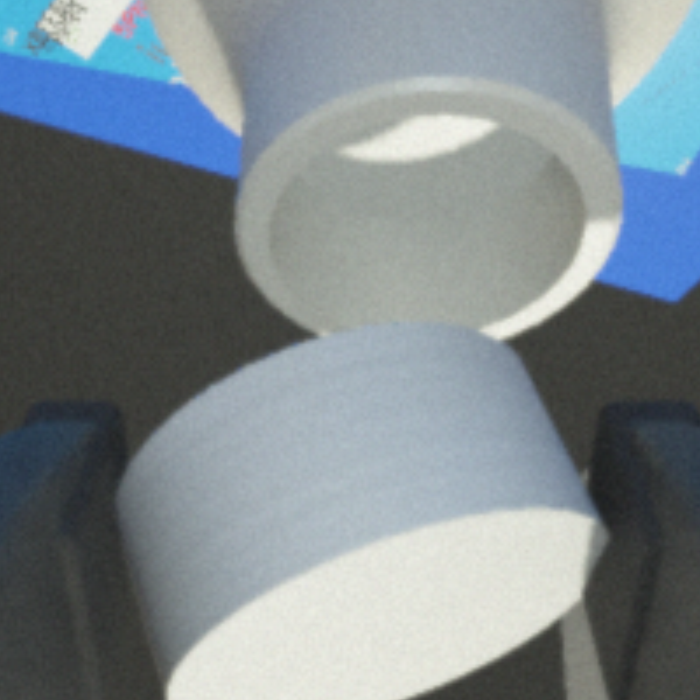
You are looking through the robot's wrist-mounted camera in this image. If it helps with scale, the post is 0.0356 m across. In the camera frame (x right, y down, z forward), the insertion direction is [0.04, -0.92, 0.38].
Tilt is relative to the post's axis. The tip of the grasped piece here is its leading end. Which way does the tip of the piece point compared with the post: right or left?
Left
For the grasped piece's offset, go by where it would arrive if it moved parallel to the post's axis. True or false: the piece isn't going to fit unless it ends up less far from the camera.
True
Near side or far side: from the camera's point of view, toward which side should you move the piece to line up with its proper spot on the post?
Near side
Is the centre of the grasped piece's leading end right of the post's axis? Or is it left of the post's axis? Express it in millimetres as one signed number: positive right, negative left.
-9.2
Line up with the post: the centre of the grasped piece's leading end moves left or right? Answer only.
Right
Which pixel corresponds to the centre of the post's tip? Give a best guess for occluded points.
(424, 242)
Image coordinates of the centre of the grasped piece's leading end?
(323, 467)
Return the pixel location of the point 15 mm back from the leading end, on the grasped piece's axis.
(379, 610)
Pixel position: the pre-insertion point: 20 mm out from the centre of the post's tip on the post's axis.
(427, 426)
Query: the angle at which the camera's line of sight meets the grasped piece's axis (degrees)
61°
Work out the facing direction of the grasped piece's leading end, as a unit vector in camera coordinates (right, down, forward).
[-0.31, -0.87, 0.38]
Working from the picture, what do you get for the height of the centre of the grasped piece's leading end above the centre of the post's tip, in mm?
20.7 mm
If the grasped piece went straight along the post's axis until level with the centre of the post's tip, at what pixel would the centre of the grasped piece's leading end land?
(328, 285)
